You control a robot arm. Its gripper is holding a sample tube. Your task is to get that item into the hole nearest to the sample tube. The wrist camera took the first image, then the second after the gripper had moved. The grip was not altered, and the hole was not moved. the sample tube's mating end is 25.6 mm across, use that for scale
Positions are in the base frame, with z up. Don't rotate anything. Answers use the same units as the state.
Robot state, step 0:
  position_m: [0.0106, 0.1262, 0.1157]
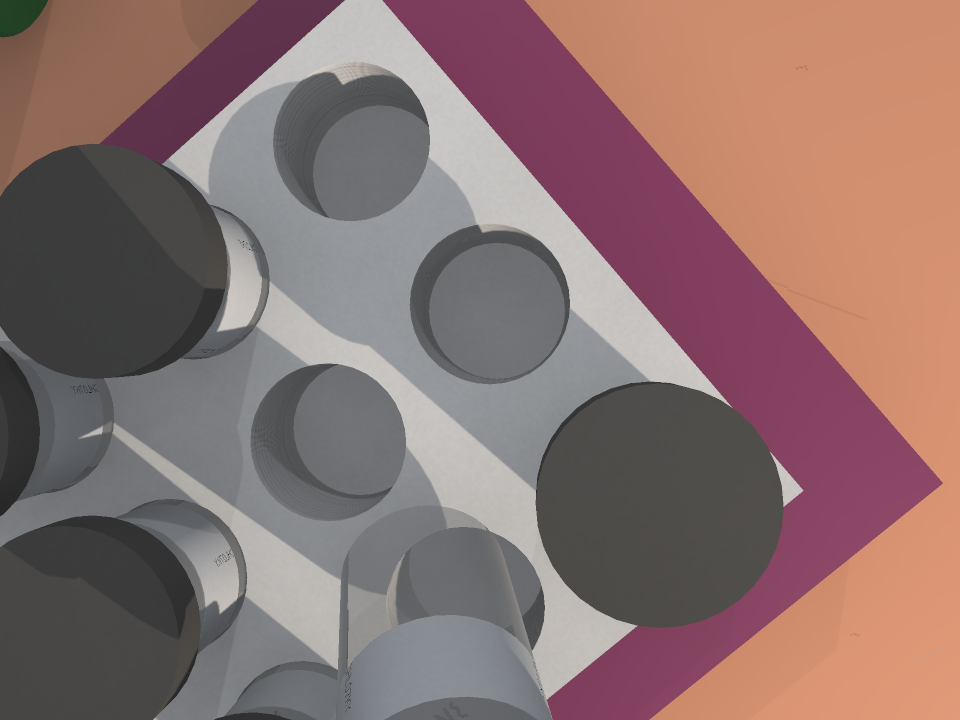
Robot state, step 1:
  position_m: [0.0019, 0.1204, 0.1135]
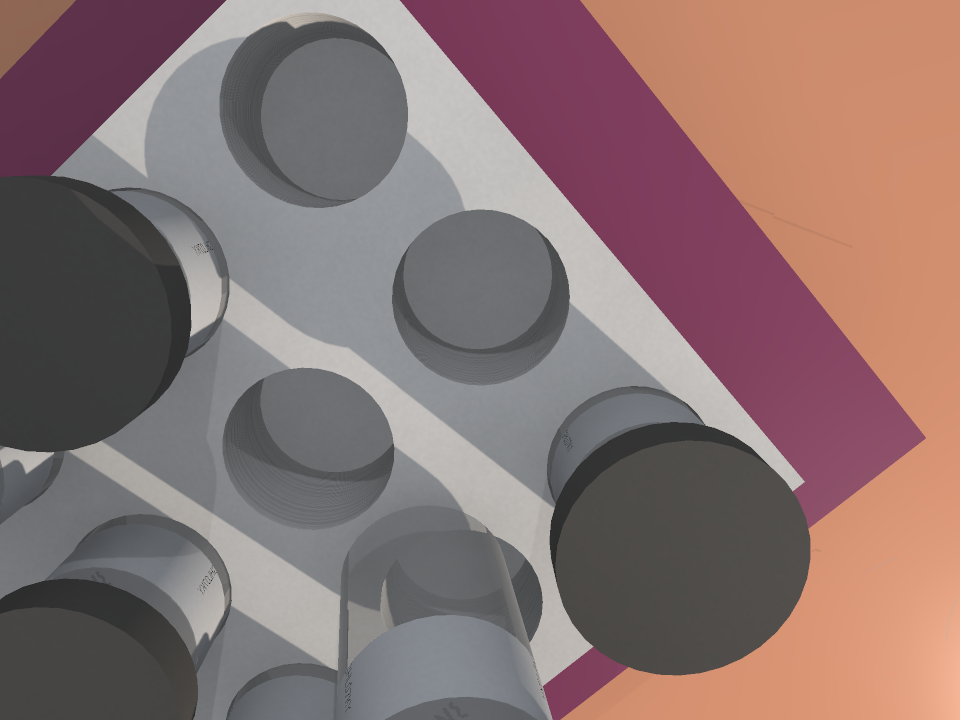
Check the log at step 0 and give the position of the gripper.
[0.0106, 0.1262, 0.1157]
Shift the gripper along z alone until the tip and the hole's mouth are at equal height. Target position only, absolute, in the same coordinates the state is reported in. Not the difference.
[0.0019, 0.1204, 0.1100]
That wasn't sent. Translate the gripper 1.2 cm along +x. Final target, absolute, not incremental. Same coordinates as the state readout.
[0.0139, 0.1204, 0.1135]
